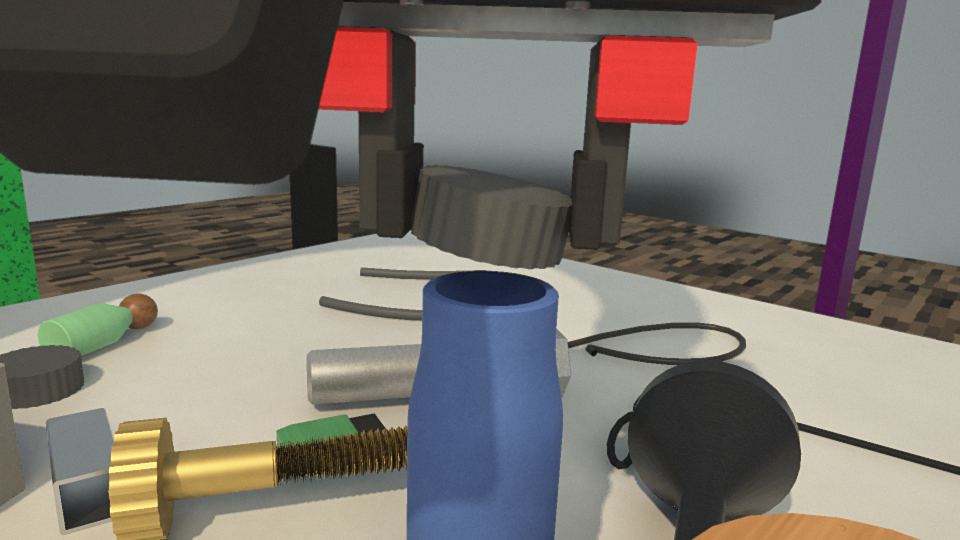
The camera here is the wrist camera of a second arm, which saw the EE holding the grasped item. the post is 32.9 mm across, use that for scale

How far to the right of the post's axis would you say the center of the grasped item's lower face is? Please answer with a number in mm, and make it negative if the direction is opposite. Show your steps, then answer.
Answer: Bottom at (485, 242), post at (490, 288)
Gap along the axis ≈ 9.0 mm
Pushed straight on, it lands at (484, 277)
Its miss has a component of 6.9 px to the left
Scale that way ≈ 4.02 px/mm
Offset = 6.9 / 4.02 = 1.7 mm
Answer: -1.7

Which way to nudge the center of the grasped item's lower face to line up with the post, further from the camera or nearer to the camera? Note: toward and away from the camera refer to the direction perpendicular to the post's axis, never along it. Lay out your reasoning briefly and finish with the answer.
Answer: Bottom at (485, 242), post at (490, 288)
Gap along the axis ≈ 9.0 mm
Pushed straight on, it lands at (484, 277)
Its miss has a component of 10.8 px further from the camera
Scale that way ≈ 1.14 px/mm
Offset = 10.8 / 1.14 = 9.5 mm
Answer: Nearer

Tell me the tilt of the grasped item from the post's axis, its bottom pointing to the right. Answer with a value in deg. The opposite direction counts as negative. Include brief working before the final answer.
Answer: Bottom at (485, 242)
10 mm back along its center line: (494, 204)
If it were straight, that would be at (487, 203)
The difference has a component of 7.1 px to the right
At about 4.04 px/mm, that's 7.1 / 4.04 = 1.8 mm
Its upper end leans asin(1.8 / 10) = 10° that way, so its bottom points to the left
Answer: -10

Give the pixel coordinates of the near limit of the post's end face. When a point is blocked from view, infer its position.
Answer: (490, 309)

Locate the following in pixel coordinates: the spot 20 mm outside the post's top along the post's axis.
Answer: (494, 206)
